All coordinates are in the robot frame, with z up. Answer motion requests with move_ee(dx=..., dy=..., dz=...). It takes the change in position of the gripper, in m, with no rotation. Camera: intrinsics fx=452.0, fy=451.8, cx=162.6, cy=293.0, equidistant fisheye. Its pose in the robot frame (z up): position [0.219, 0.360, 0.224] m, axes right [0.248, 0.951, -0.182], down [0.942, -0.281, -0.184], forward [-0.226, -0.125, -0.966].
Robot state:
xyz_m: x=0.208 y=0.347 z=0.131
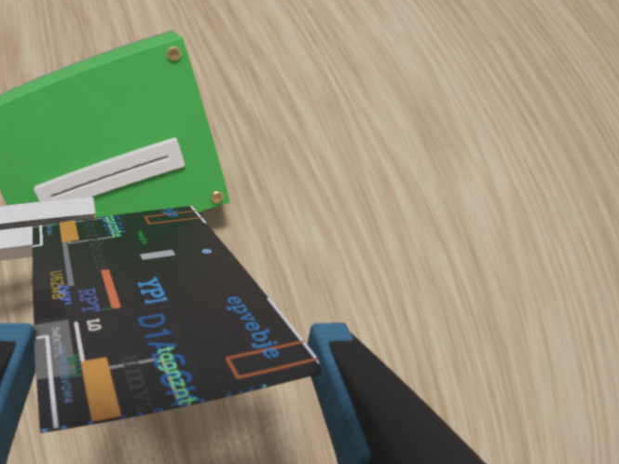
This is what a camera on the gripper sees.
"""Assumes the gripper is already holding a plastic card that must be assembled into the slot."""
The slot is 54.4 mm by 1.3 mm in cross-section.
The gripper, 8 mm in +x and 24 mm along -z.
move_ee(dx=0.008, dy=0.000, dz=-0.024)

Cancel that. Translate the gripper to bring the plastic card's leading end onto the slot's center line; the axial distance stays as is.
move_ee(dx=0.003, dy=-0.005, dz=-0.003)
